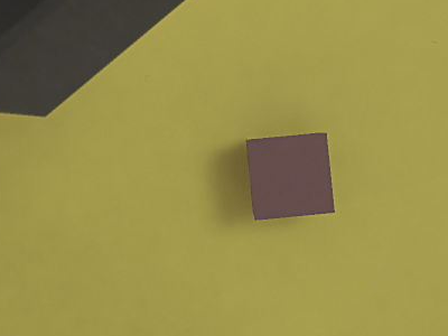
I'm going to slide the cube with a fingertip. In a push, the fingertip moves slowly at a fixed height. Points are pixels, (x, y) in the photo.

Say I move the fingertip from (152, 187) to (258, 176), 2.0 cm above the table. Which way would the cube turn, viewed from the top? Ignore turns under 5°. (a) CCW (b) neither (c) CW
b
